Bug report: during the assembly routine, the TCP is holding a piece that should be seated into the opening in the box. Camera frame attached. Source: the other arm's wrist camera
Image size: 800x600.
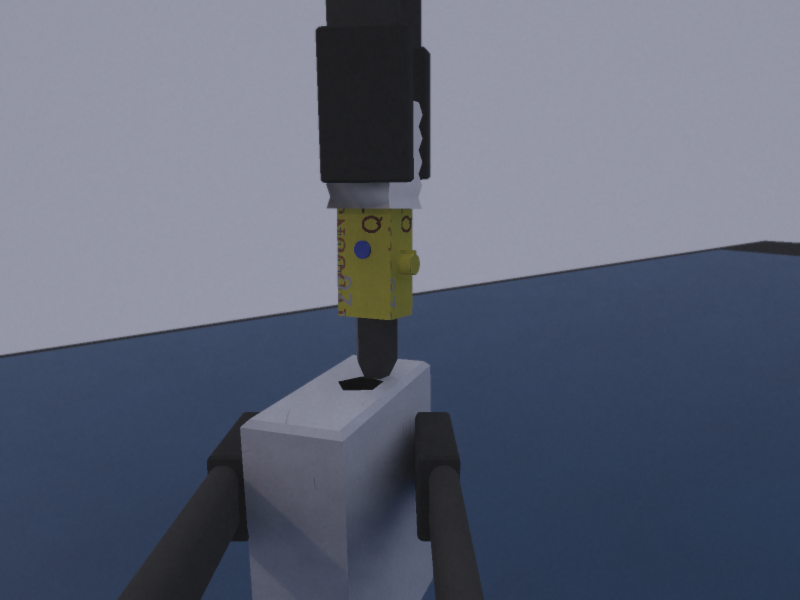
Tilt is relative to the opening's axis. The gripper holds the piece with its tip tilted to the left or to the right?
The tip is tilted to the left.
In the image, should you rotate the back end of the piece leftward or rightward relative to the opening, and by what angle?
Leftward, 2°
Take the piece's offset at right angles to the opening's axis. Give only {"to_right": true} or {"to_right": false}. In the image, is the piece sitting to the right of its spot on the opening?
{"to_right": true}
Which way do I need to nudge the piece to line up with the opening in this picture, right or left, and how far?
Left, 3.1 mm
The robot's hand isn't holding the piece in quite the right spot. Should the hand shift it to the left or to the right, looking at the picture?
It should shift it to the left.
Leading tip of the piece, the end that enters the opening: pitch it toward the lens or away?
Away
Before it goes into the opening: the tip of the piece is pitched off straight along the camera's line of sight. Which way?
Toward the lens
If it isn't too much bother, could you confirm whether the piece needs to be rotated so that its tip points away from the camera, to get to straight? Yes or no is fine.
Yes
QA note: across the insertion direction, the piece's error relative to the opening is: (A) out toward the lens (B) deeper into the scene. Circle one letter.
B
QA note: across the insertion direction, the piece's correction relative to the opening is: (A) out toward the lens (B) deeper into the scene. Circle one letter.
A
